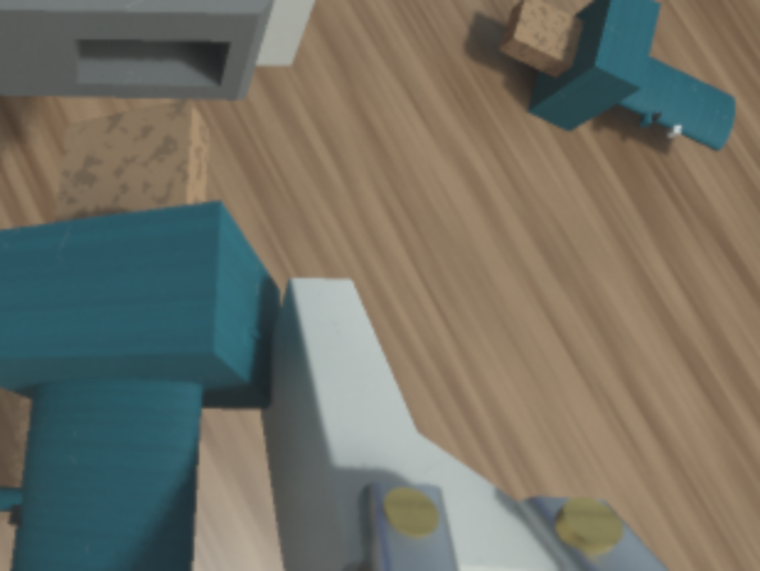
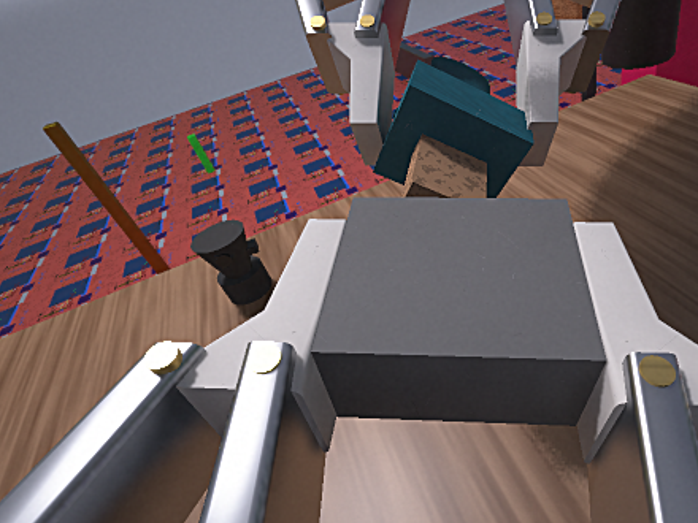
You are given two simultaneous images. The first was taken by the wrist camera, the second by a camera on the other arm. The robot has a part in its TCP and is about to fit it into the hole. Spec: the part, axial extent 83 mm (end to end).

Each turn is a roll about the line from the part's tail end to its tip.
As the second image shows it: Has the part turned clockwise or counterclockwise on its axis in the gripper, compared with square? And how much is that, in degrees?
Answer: 26 degrees clockwise
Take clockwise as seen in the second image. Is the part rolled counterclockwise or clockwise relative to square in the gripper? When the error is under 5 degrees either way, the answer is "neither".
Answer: Clockwise
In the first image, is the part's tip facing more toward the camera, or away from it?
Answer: Away
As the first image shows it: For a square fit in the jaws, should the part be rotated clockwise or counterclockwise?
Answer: Clockwise
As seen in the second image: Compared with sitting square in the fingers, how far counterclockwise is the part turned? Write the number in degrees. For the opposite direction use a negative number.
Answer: -26
